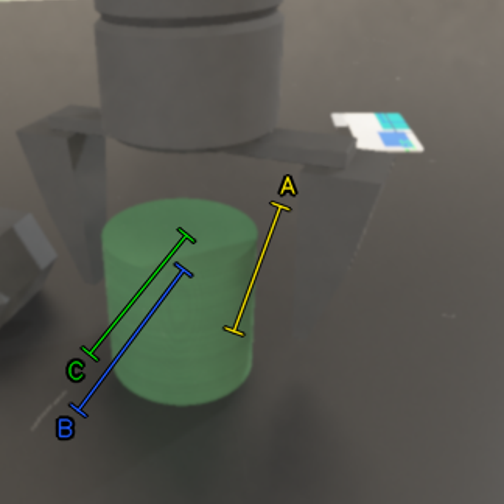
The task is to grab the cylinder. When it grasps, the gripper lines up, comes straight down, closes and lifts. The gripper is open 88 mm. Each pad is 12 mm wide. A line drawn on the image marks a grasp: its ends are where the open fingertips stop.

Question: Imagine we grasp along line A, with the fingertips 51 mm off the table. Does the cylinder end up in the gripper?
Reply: No.
